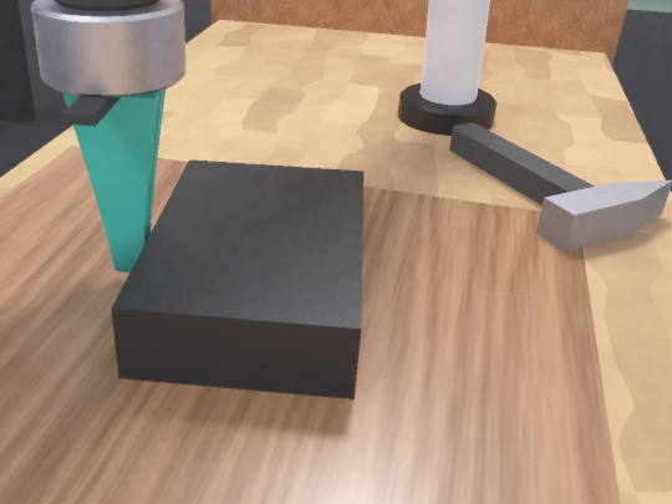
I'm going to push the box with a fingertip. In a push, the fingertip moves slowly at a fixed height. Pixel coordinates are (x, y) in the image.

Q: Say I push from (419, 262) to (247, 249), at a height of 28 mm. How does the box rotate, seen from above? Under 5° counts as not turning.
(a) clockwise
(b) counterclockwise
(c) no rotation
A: c
